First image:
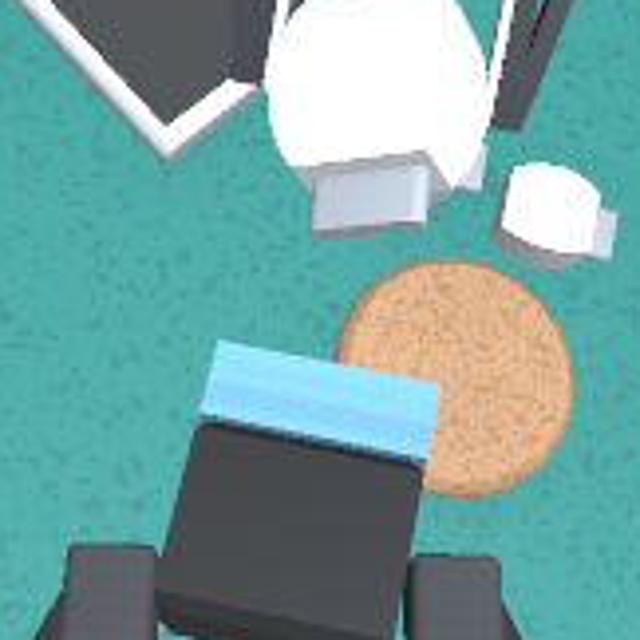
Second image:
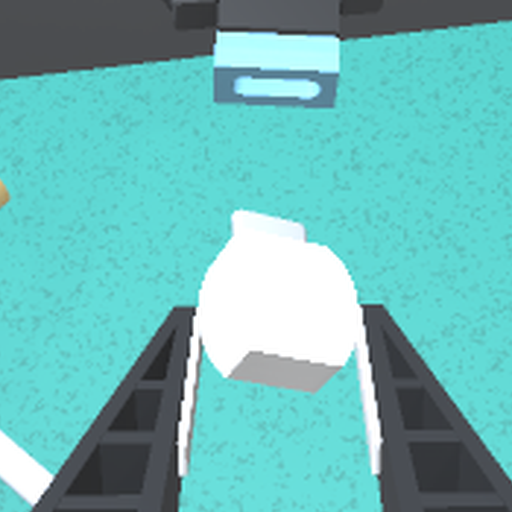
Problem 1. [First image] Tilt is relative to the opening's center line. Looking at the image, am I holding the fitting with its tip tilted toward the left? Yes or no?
No

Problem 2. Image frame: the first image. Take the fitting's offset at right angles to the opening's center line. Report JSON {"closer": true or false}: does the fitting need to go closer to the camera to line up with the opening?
{"closer": true}

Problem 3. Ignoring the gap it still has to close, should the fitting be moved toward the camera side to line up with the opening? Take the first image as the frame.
Yes

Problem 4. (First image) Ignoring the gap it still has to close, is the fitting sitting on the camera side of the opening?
No

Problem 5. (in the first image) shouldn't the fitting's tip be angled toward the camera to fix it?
yes
